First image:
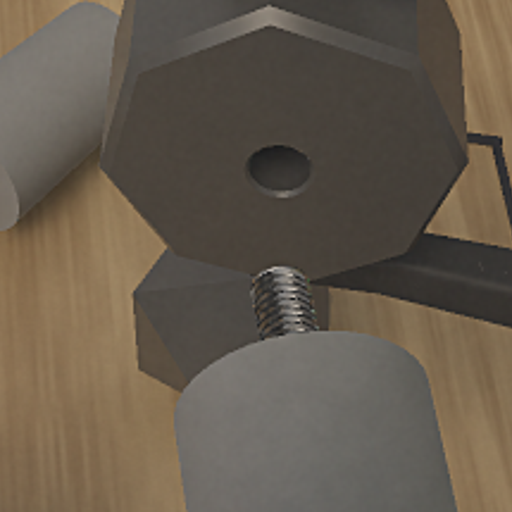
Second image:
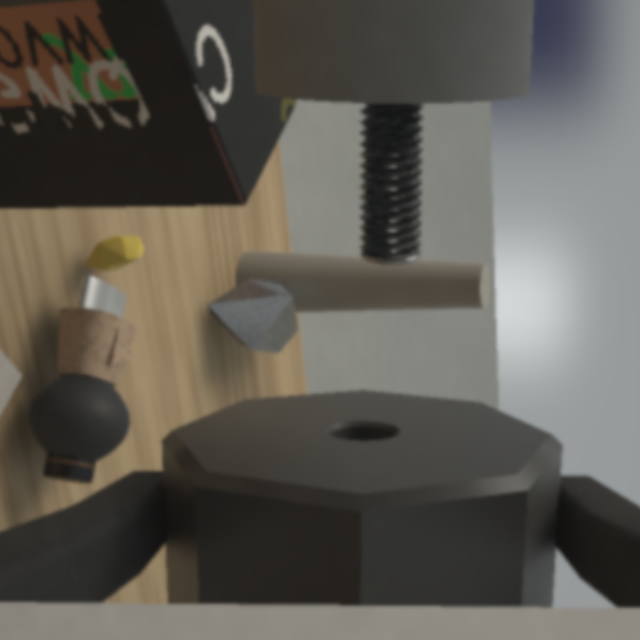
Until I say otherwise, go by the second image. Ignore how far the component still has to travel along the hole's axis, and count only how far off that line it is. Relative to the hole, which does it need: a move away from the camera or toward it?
away
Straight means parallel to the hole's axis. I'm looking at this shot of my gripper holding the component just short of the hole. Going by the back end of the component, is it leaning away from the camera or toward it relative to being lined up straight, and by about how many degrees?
Toward the camera, 9.6°
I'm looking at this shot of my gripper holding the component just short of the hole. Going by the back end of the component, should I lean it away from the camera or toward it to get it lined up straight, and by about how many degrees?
Away from the camera, 9.6°
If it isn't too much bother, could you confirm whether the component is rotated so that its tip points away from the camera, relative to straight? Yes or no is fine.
Yes
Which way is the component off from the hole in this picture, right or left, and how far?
Right, 3 mm
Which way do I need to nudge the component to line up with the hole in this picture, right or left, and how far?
Left, 3 mm
